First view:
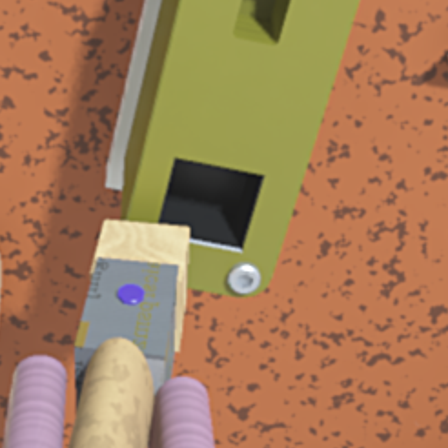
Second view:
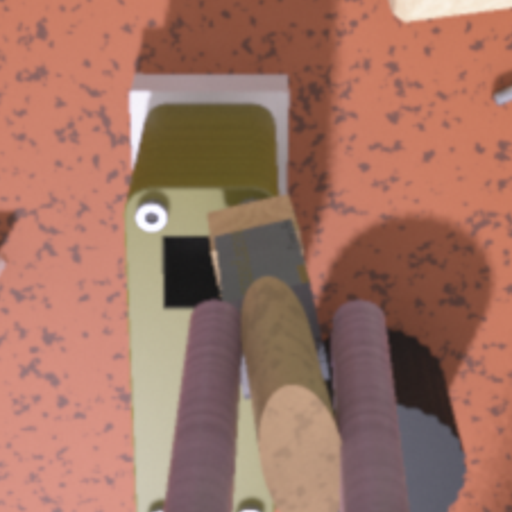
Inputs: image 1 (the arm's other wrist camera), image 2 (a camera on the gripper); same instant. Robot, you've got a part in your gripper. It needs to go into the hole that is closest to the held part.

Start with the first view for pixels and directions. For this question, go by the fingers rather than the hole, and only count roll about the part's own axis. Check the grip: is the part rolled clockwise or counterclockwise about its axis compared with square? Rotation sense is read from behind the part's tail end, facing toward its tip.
counterclockwise
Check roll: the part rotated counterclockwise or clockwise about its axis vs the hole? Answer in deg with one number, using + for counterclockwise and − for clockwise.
11
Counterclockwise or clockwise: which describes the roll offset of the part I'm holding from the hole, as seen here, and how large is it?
Counterclockwise, 11°.
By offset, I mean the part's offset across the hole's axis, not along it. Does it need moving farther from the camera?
No.
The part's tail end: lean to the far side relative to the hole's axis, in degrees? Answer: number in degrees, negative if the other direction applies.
4
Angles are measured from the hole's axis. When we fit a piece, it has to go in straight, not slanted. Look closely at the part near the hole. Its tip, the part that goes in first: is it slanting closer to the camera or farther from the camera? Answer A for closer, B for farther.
A
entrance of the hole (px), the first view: (208, 205)
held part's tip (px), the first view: (146, 255)
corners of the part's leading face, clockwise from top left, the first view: (107, 219), (187, 227), (185, 291), (107, 283)
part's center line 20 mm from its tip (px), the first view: (132, 329)
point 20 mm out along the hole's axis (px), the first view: (214, 267)
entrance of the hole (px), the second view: (206, 273)
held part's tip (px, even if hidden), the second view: (254, 238)
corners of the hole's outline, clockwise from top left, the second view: (163, 237), (248, 236), (247, 307), (165, 308)
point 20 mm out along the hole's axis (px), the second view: (201, 338)
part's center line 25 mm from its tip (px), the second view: (269, 308)
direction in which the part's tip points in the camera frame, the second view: [-0.15, -0.24, 0.96]
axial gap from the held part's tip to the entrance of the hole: 4.2 mm
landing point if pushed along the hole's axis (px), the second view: (254, 226)
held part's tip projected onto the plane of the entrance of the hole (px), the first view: (146, 243)
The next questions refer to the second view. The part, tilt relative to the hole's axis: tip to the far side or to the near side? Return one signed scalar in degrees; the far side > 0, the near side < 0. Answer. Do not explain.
6
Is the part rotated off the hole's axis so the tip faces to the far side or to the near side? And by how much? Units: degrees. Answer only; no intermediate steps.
far side, 6°
